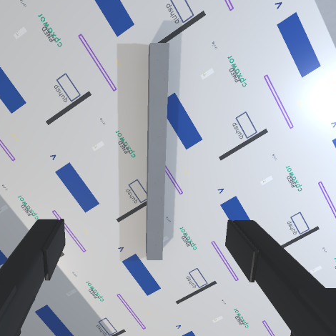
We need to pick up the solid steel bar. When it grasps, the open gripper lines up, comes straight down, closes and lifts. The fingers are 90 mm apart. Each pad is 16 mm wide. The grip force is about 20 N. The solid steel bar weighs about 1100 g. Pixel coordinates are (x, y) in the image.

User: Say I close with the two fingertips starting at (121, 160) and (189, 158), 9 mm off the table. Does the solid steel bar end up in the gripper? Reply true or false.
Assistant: true
